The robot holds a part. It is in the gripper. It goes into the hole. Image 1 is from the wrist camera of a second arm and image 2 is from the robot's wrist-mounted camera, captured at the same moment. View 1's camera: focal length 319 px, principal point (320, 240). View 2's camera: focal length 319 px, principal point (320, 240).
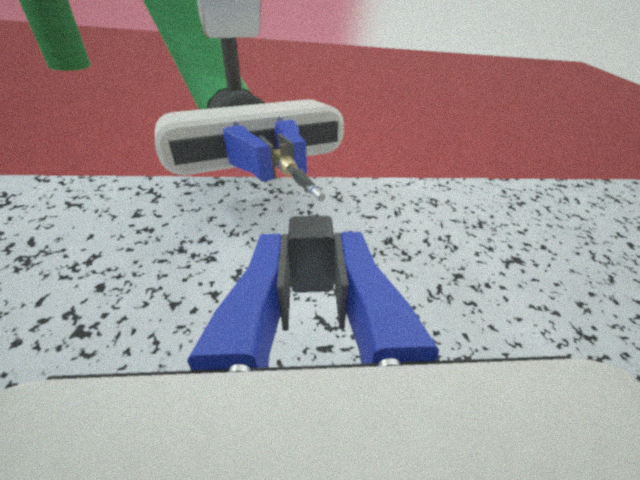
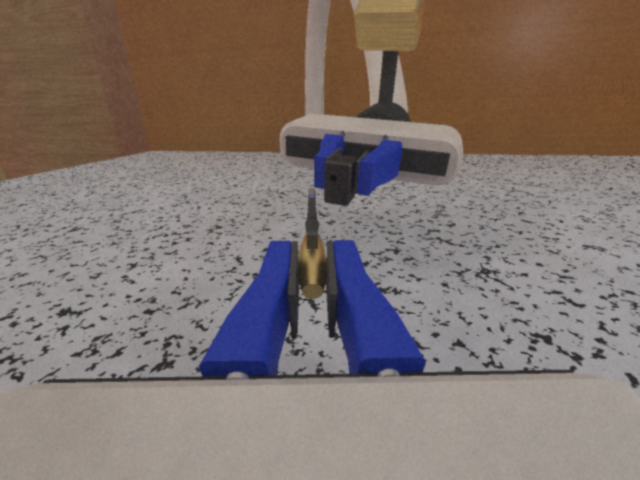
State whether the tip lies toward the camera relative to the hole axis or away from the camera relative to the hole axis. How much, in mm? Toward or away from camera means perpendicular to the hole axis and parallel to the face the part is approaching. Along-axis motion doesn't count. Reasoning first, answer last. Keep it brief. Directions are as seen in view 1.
View 1: tip at (321, 197), hole at (317, 234)
View 2: tip at (311, 191), hole at (333, 178)
Let g be the gap along the axis, d the offset away from view 1's camera, and s the offset to the right in view 1
s ≈ 3.3 mm
In view 1 it looks 18.3 mm out along the axis: 0.6 g - 0.8 d + 0.02 s = 18.3
In view 2 it looks 13.1 mm out along the axis: 0.43 g + 0.73 d + 0.53 s = 13.1
Solving: g = 28.6 mm, d = -1.3 mm
Answer: 1.3 mm toward
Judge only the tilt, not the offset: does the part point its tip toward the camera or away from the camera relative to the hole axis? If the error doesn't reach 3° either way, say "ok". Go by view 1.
toward
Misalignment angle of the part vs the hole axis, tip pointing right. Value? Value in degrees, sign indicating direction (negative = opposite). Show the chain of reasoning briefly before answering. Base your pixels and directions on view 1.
Tip at (321, 197)
50 mm back along its center line: (289, 167)
If it were straight, that would be at (318, 156)
The difference has a component of 29.8 px left
At about 1.62 px/mm, that's 29.8 / 1.62 = 18.4 mm
Its back end leans asin(18.4 / 50) = 22° that way, so its tip points right
Answer: +22
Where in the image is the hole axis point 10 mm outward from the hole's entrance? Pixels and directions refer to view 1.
(316, 221)
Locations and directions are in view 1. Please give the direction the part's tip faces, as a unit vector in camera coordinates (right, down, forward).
[0.40, 0.48, -0.78]
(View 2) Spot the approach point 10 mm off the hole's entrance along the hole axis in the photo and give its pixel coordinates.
(327, 183)
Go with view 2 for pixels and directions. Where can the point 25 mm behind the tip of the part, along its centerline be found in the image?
(312, 214)
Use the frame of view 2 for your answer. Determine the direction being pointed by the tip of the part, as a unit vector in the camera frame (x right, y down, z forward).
[-0.02, -0.59, 0.81]
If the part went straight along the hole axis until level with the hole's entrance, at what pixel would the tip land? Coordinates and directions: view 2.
(328, 175)
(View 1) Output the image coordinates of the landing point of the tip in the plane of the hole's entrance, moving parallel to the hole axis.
(324, 231)
